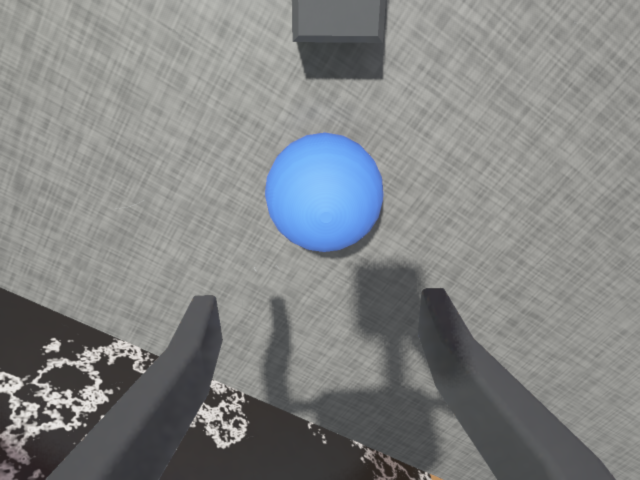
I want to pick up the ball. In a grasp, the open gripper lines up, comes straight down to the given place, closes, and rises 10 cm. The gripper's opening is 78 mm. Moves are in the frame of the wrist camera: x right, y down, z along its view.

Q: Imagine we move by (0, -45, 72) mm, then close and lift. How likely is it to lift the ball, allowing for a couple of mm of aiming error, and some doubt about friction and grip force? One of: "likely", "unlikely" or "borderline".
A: borderline
